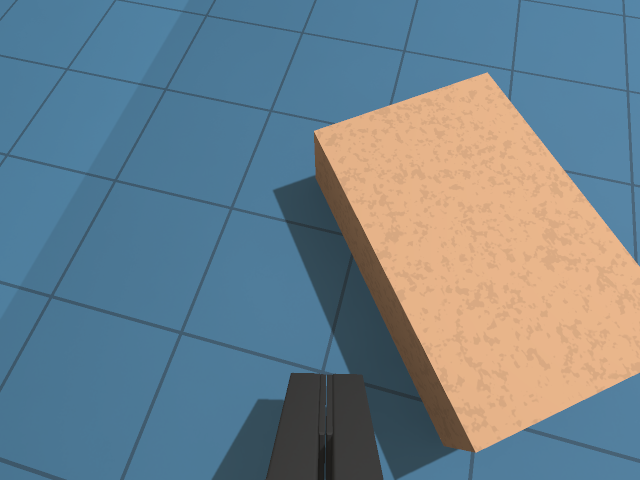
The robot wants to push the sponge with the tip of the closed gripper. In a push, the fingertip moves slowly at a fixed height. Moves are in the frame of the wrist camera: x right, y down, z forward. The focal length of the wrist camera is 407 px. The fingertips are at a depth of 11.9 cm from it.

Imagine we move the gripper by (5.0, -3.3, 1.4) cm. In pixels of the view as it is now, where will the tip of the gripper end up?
(478, 280)

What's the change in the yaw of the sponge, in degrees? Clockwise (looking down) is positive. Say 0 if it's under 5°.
-21
